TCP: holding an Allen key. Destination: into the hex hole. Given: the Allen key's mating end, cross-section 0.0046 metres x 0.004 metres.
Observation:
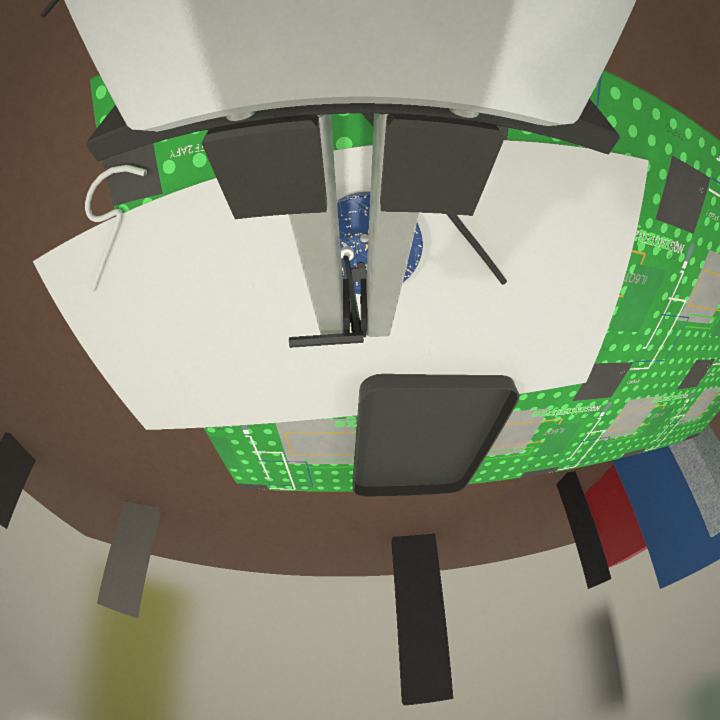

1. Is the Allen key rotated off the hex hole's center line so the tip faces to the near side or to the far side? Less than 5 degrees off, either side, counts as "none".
none

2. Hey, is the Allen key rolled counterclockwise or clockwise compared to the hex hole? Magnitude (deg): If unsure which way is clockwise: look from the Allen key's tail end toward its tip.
Unclear from this view: somewhere between 29 degrees clockwise and 10 degrees counterclockwise. A closer look or another angle would help.

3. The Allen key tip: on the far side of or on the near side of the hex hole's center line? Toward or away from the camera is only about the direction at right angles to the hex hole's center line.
Near side

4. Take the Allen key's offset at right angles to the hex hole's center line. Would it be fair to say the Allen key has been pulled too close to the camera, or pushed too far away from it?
pulled

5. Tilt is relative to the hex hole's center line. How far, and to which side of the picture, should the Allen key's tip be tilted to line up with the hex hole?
4° to the right

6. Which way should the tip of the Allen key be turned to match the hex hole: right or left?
Right

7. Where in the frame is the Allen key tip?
(345, 258)

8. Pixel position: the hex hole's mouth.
(347, 255)

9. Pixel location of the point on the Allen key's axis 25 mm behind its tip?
(348, 276)

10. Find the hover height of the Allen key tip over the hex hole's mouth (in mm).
22.0

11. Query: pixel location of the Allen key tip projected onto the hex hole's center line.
(346, 269)

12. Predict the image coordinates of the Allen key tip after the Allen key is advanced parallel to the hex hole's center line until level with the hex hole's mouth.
(345, 244)
